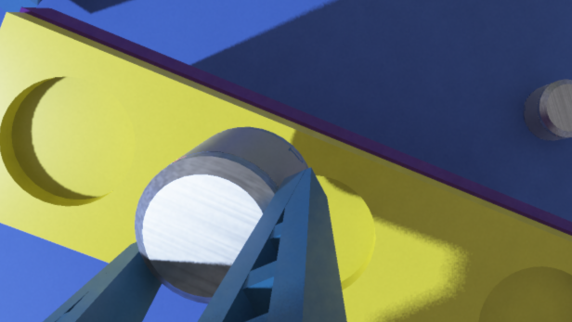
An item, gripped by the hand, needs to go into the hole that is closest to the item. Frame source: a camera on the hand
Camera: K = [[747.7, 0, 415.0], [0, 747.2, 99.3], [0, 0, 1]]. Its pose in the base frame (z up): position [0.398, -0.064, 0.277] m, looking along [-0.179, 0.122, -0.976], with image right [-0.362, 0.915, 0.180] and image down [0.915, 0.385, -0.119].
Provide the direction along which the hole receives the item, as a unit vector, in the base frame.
[-0.24, 0.00, -0.97]

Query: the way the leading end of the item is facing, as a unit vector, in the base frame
[-0.36, 0.11, -0.93]

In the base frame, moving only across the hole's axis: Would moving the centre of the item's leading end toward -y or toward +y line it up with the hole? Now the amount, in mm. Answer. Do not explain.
13.5 mm +y

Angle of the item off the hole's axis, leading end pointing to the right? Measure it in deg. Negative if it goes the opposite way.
+9

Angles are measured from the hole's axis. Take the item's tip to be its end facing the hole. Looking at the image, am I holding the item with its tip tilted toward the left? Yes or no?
No

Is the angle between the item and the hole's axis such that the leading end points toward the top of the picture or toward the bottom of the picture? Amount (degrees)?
4° up

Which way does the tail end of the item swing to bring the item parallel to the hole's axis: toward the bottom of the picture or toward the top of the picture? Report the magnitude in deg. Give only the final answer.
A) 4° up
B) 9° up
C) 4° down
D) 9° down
A

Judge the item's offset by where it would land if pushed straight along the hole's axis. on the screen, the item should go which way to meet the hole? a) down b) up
a

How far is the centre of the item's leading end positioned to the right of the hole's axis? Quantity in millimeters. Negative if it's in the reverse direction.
-8.6

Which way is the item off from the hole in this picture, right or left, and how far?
Left, 8.6 mm

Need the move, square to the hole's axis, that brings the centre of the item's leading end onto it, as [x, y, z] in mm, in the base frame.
[9.4, 13.5, -2.4]
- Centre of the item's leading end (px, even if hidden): (252, 187)
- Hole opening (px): (312, 237)
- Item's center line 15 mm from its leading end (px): (223, 218)
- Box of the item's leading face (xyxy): [201, 136, 304, 237]
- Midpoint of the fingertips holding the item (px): (227, 220)
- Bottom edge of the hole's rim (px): (313, 298)
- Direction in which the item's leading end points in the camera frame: [0.07, -0.18, 0.98]
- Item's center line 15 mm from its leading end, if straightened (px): (239, 210)
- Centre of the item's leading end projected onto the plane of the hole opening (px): (265, 165)
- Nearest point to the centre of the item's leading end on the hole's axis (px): (306, 270)
